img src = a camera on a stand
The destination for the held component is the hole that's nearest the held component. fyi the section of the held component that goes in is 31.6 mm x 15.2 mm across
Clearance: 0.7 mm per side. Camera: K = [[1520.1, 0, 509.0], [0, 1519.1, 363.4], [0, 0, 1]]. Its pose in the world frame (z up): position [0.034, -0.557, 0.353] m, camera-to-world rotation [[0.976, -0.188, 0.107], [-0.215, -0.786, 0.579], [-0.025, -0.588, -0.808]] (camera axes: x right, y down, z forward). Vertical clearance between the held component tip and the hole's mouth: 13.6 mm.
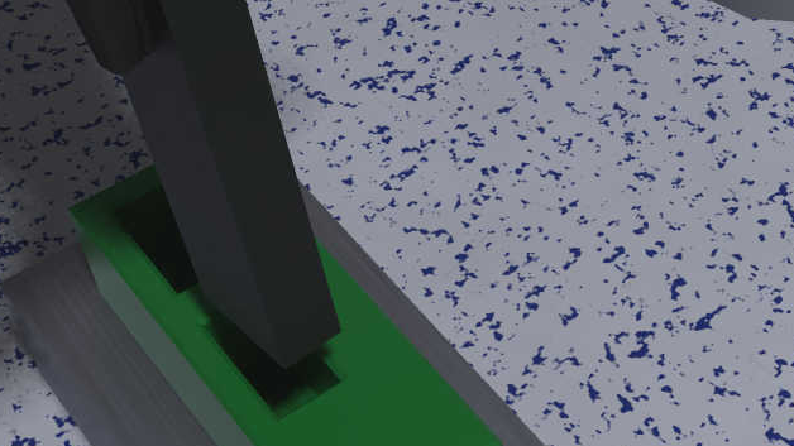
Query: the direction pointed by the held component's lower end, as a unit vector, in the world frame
[0.07, -0.12, -0.99]
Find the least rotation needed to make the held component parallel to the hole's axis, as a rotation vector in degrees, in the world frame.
[7, 4, 0]
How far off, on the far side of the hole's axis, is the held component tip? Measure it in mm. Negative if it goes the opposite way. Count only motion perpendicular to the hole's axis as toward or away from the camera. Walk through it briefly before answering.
Lower end at [272, 315], hole at [270, 348]
Gap along the axis ≈ 13.6 mm
Pushed straight in, it lands at [281, 352]
Its miss has a component of 6.3 px closer to the camera
Scale that way ≈ 3.47 px/mm
Offset = 6.3 / 3.47 = 1.8 mm
Answer: -1.8
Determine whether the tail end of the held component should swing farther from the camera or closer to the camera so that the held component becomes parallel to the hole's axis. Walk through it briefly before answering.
Lower end at [272, 315]
50 mm back along its center line: [214, 141]
If it were straight, that would be at [233, 157]
The difference has a component of 22.2 px farther from the camera
At about 3.65 px/mm, that's 22.2 / 3.65 = 6.1 mm
Its tail end leans asin(6.1 / 50) = 7° that way, so its lower end points closer to the camera
Answer: Closer
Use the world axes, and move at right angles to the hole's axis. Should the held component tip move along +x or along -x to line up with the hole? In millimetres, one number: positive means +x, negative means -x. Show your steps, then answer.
Move right ≈ -2.4 mm, along [1.00, 0.07, 0.00]
Move farther from the camera ≈ 1.8 mm, along [-0.07, 1.00, 0.00]
x: -2.4 × 1.0 + 1.8 × -0.07 = -2.5 mm
Answer: -2.5
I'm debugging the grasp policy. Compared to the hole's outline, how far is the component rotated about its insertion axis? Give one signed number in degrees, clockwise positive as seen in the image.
-4°
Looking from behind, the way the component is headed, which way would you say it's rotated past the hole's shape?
Counterclockwise.
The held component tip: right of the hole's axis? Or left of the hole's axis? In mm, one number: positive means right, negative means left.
+2.4
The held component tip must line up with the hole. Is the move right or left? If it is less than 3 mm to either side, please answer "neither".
neither
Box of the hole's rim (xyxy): [201, 287, 340, 414]
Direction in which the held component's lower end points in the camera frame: [0.11, 0.66, 0.74]
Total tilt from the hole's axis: 8°
